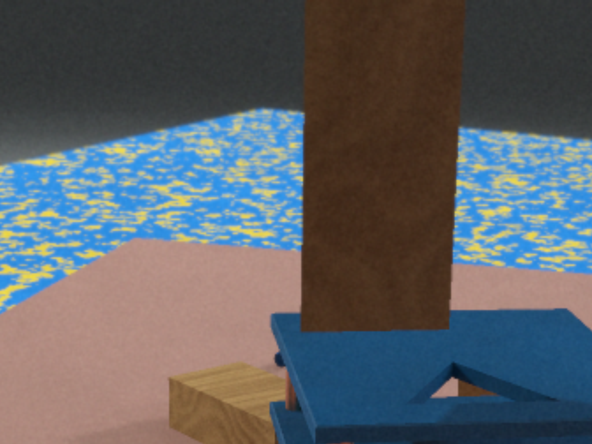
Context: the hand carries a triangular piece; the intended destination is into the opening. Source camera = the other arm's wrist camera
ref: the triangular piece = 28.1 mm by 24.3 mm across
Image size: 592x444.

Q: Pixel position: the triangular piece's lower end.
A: x=368, y=319
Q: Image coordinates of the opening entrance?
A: x=472, y=388
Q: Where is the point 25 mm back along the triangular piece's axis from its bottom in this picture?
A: x=372, y=189
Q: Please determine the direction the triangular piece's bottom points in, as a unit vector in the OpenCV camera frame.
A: [-0.03, 0.94, 0.34]
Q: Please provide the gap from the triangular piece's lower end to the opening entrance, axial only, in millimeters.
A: 14.0
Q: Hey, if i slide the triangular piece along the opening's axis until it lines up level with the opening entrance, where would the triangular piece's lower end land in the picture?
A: x=366, y=388
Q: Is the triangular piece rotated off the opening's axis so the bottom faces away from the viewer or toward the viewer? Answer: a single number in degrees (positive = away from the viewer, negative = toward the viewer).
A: 0.0
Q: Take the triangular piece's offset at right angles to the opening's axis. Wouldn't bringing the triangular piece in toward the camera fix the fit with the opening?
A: No
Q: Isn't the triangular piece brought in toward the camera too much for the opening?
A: Yes
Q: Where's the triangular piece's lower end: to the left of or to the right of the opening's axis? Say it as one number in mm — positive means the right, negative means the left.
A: -20.7
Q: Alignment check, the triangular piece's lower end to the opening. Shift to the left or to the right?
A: Right
